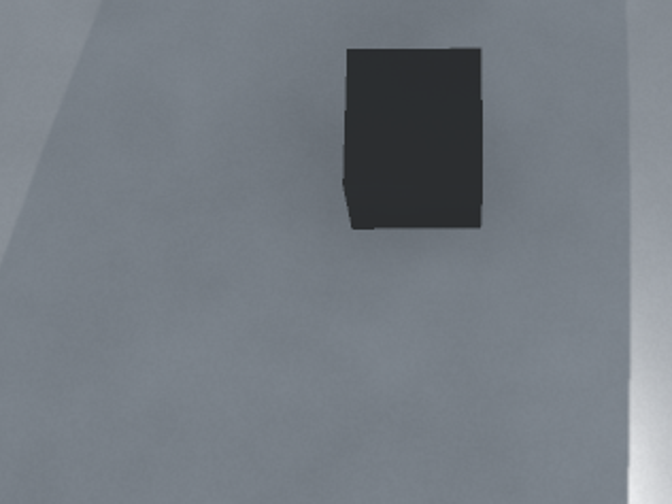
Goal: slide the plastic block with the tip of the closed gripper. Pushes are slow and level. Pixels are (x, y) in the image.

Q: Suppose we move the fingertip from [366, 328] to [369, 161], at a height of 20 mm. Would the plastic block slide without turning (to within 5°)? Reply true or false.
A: false
